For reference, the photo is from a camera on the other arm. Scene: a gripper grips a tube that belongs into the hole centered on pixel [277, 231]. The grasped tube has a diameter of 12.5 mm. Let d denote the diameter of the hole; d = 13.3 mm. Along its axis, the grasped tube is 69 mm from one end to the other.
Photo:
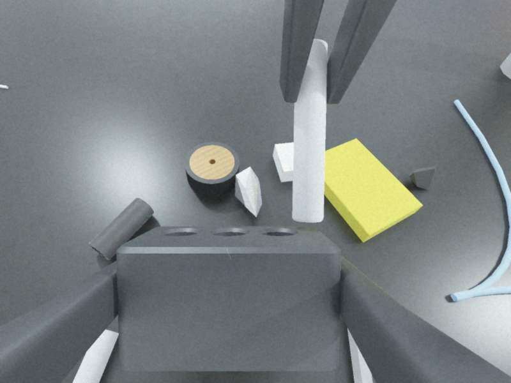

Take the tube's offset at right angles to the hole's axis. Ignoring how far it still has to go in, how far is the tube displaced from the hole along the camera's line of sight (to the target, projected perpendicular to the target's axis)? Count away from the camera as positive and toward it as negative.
+7.4 mm
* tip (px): (307, 220)
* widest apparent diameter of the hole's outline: 34 px
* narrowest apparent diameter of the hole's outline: 7 px
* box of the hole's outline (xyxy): [260, 228, 295, 235]
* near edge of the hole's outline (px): (276, 235)
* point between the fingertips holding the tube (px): (308, 95)
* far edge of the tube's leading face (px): (306, 218)
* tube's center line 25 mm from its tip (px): (308, 158)
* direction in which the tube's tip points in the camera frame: [-0.01, 1.00, 0.05]
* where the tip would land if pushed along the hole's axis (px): (307, 229)
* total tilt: 1°
